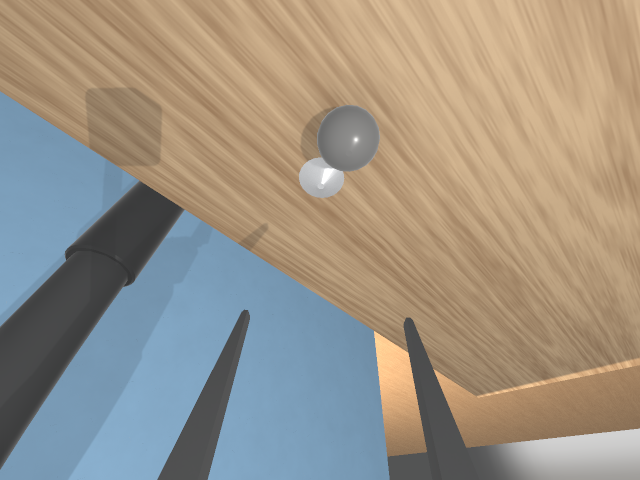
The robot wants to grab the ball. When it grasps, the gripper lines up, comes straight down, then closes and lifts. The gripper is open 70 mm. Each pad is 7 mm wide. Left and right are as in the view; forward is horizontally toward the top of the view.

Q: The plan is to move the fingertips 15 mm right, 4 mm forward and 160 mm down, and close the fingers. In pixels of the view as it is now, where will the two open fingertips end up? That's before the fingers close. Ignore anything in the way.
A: [309, 151] and [390, 153]

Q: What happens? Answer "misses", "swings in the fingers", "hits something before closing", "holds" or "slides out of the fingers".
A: holds
